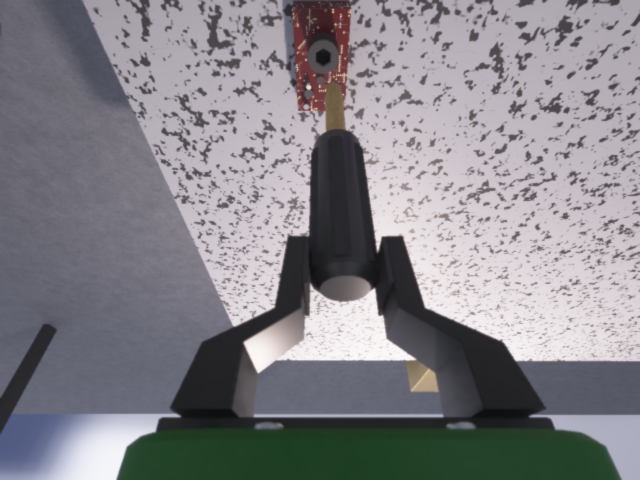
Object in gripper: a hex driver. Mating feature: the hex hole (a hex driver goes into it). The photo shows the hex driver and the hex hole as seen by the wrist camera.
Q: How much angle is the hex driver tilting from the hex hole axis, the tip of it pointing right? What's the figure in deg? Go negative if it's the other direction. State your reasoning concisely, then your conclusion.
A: Tip at (333, 89)
50 mm back along its center line: (336, 139)
If it were straight, that would be at (336, 139)
The difference has a component of 0.1 px right
At about 2.11 px/mm, that's 0.1 / 2.11 = 0.0 mm
Its tail end leans asin(0.0 / 50) = 0° that way
=> 0
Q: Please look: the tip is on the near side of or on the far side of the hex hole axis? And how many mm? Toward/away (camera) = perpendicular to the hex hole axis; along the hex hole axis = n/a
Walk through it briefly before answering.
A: Tip at (333, 89), hex hole at (323, 57)
Gap along the axis ≈ 37.8 mm
Pushed straight in, it lands at (331, 61)
Its miss has a component of 4.6 px to the far side
Scale that way ≈ 1.65 px/mm
Offset = 4.6 / 1.65 = 2.8 mm
=> 2.8 mm to the far side
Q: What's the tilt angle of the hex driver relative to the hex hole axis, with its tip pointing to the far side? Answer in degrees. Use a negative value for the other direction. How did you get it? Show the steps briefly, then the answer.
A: If it were straight, the hex driver would be seen about 26° from end-on
It's seen about 26° from end-on
Its tail end leans 26 - 26 = 0°
=> 0
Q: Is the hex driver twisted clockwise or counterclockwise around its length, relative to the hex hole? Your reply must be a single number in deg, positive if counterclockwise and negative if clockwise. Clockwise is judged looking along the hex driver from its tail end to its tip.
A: 0
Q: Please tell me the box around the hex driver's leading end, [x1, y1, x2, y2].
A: [326, 82, 340, 96]
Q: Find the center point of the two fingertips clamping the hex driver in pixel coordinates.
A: (343, 255)
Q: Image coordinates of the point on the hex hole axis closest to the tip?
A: (323, 85)
